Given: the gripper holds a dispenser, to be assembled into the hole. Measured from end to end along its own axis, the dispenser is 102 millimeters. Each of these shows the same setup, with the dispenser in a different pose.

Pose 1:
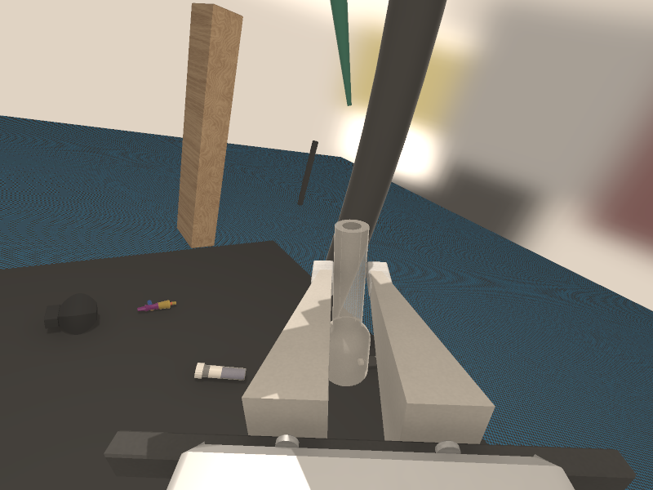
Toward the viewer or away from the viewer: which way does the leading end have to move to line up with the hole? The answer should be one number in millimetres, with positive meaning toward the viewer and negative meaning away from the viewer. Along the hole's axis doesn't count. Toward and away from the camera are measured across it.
-0.6
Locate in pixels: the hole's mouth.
(351, 225)
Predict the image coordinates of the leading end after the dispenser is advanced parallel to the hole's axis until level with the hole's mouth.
(344, 226)
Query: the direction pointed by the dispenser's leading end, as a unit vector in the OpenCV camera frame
[0.15, 0.84, 0.52]

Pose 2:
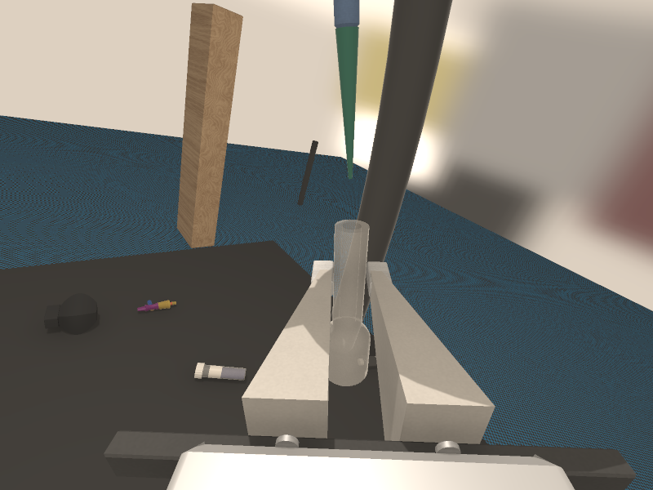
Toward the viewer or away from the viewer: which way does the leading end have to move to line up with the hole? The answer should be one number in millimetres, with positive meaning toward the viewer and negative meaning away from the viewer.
3.2
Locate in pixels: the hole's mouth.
(351, 225)
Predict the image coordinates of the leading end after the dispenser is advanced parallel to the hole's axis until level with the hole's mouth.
(348, 223)
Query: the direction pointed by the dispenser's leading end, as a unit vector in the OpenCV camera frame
[0.06, 0.88, 0.47]
